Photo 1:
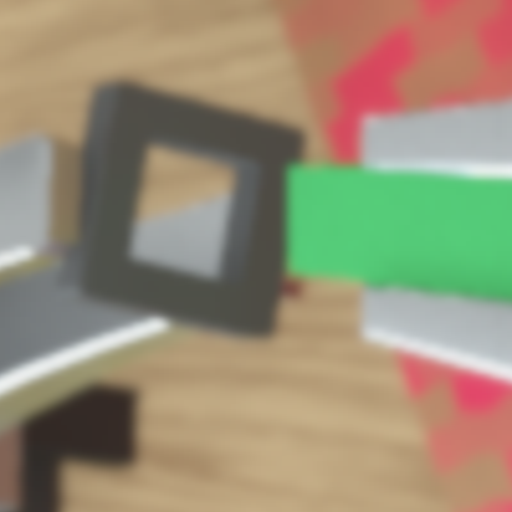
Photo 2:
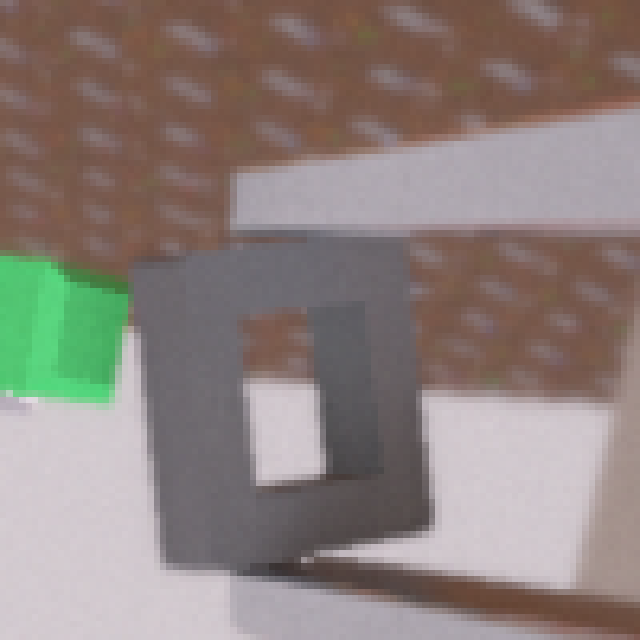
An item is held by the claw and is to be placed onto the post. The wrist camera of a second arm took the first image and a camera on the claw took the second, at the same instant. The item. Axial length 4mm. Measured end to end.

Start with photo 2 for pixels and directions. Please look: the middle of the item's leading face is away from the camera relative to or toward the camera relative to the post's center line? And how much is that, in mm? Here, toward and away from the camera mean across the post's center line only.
toward, 0.2 mm
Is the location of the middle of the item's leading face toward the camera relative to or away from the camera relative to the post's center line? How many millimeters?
toward, 0.2 mm
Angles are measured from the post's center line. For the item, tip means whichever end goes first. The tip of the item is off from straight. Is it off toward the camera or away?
away
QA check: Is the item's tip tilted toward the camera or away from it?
The tip is tilted 6° away from the camera.
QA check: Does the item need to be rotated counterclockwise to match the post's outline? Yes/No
No
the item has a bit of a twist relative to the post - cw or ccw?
ccw
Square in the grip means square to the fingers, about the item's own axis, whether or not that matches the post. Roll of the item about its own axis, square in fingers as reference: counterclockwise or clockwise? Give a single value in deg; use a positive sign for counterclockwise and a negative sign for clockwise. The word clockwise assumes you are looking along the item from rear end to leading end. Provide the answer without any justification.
4
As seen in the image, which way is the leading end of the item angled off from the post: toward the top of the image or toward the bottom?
bottom
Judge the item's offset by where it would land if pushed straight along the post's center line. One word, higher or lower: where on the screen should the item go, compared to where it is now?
higher
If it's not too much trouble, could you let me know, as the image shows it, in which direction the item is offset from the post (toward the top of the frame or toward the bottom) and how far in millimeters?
Toward the bottom of the frame, 2.5 mm
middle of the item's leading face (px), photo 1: (196, 209)
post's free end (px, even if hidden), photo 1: (323, 217)
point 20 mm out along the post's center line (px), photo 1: (163, 204)
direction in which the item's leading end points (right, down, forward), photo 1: [0.32, -0.12, -0.94]
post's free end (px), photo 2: (92, 335)
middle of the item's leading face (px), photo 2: (254, 398)
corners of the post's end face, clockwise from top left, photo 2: (68, 281), (130, 296), (116, 388), (53, 374)
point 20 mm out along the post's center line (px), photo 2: (396, 362)
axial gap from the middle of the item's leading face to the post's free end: 11.6 mm
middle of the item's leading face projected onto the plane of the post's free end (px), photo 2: (85, 380)
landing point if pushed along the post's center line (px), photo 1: (292, 217)
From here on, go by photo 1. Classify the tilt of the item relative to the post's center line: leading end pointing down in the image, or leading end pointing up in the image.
up
